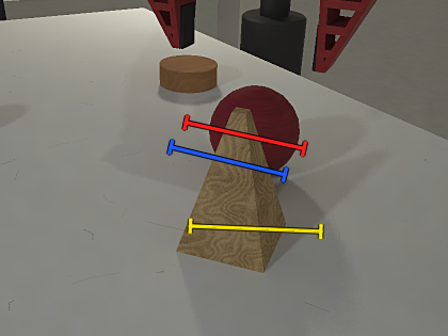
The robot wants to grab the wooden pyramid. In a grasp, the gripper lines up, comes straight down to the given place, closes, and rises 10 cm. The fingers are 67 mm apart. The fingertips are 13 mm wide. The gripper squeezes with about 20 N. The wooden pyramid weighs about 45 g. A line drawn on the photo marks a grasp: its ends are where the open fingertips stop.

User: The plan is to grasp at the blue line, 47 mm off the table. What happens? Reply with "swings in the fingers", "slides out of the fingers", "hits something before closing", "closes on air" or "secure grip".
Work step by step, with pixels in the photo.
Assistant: Open fingertips: (170, 147) and (284, 174)
Way in: clear.
The fingers overlap it by 30 mm from their tips.
Width at the pads: 23 mm
Once gripped, the pads press on it about 15° from head-on.
Weight: about 45 g
Center of mass: (235, 203), 0 mm horizontally from the middle of where it's gripped
The pads can hold that.
Answer: secure grip
